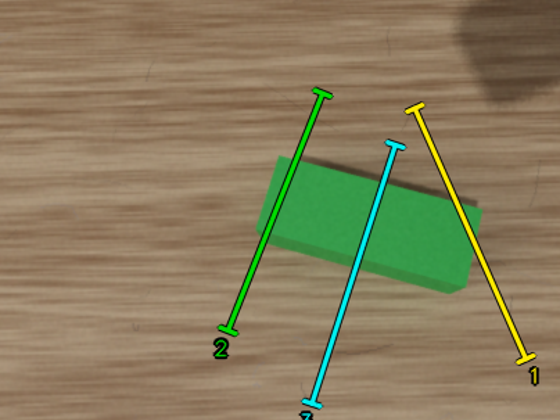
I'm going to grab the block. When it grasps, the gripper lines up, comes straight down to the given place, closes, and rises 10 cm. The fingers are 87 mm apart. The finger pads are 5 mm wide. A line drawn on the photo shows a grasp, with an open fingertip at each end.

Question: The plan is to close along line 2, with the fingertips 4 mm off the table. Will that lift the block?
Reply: Yes
